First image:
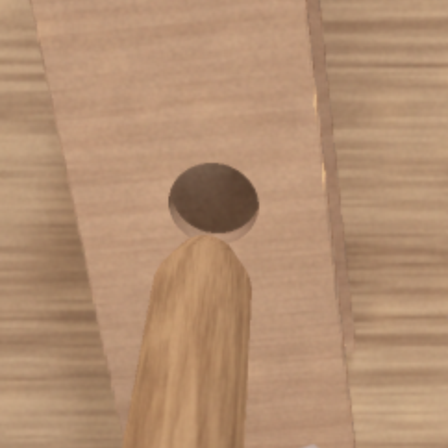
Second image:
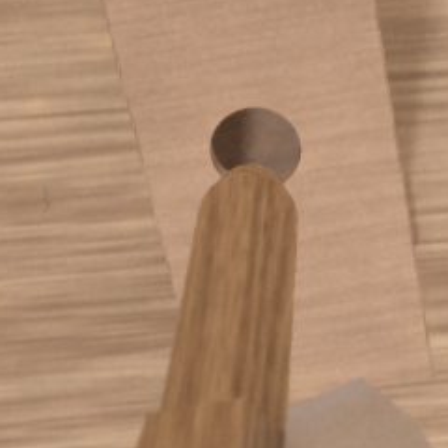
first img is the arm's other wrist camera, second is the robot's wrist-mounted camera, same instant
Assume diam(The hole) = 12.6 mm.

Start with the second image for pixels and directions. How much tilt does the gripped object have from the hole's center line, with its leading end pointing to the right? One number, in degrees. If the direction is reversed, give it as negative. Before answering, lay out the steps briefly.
Leading end at [251, 192]
50 mm back along its center line: [223, 417]
If it were straight, that would be at [242, 403]
The difference has a component of 18.1 px to the left
At about 10.46 px/mm, that's 18.1 / 10.46 = 1.7 mm
Its rear end leans asin(1.7 / 50) = 2° that way, so its leading end points to the right
Final answer: 2
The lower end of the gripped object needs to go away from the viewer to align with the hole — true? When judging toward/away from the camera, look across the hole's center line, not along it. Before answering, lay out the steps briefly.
The second image: leading end at [251, 192], hole at [255, 150]
The first image: leading end at [205, 263], hole at [213, 204]
Let g be the gap along the axis, d the offset away from the second image's camera, and s the offset to the right in the second image
s ≈ -0.3 mm
In the second image it looks 5.5 mm out along the axis: 0.38 g + 0.93 d = 5.5
In the first image it looks 7.7 mm out along the axis: 0.43 g - 0.9 d + 0.07 s = 7.7
Solving: g = 16.4 mm, d = -0.8 mm
Final answer: Yes
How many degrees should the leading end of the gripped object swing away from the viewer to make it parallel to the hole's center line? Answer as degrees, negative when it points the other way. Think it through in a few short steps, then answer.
Leading end at [251, 192]
50 mm back along its center line: [223, 417]
If it were straight, that would be at [242, 403]
The difference has a component of 14.4 px away from the viewer
At about 8.77 px/mm, that's 14.4 / 8.77 = 1.6 mm
Its rear end leans asin(1.6 / 50) = 2° that way, so its leading end points toward the viewer
Final answer: 2
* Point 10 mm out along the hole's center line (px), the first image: [207, 236]
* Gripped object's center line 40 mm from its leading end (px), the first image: [185, 432]
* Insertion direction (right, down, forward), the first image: [-0.01, -0.51, 0.86]
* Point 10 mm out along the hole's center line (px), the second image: [254, 178]
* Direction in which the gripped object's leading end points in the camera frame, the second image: [-0.05, -0.49, 0.87]
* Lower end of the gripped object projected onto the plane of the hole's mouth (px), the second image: [253, 145]
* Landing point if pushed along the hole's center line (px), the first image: [215, 209]
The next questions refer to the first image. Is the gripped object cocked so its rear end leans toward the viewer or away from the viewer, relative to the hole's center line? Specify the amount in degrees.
Toward, 2°
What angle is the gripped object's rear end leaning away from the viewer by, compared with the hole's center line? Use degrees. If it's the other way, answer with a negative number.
-2
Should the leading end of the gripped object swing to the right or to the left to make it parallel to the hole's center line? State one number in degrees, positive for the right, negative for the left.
2
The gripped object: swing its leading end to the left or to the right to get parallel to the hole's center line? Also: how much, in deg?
Right, 2°
